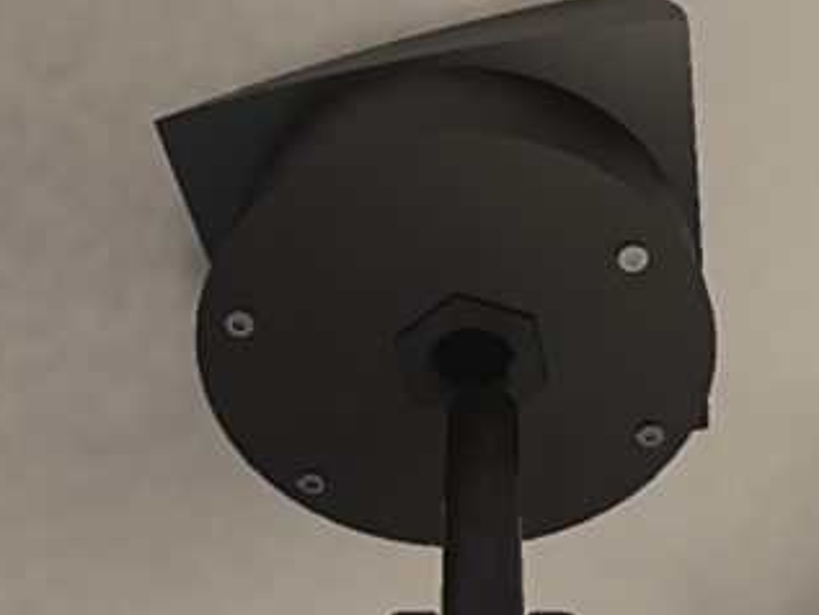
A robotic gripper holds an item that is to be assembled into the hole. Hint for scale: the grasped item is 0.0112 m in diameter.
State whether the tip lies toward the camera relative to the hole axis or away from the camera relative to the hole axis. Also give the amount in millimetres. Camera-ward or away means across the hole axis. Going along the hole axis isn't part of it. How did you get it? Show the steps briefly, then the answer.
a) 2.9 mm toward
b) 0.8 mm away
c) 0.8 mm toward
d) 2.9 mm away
Tip at (483, 410), hole at (471, 364)
Gap along the axis ≈ 8.1 mm
Pushed straight in, it lands at (483, 378)
Its miss has a component of 13.7 px away from the camera
Scale that way ≈ 4.76 px/mm
Offset = 13.7 / 4.76 = 2.9 mm
Answer: d
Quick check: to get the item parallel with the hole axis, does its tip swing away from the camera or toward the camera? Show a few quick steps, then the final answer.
If it were straight, the item would be seen about 41° from end-on
It's seen about 46° from end-on
Its back end leans 46 - 41 = 5° away from the camera, so its tip points toward the camera
Answer: away
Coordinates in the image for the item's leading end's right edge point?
(518, 411)
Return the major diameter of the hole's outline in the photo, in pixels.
79 px
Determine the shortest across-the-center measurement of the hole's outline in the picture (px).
61 px
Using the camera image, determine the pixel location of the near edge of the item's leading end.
(483, 385)
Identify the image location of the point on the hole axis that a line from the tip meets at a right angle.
(470, 396)
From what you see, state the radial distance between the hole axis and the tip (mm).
3.5 mm
